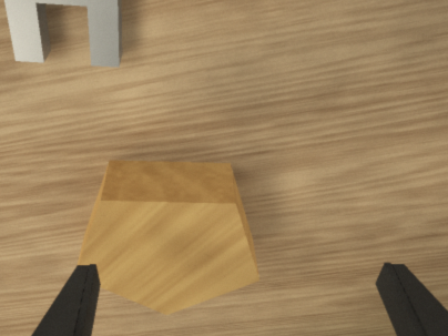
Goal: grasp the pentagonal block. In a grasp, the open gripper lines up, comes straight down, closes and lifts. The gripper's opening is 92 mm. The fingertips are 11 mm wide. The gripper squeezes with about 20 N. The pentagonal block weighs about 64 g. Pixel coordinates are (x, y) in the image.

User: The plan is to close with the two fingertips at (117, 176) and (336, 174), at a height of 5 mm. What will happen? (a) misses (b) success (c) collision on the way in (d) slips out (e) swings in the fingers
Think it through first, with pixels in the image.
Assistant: Way in: a finger hits the pentagonal block at (108, 199).
Answer: c
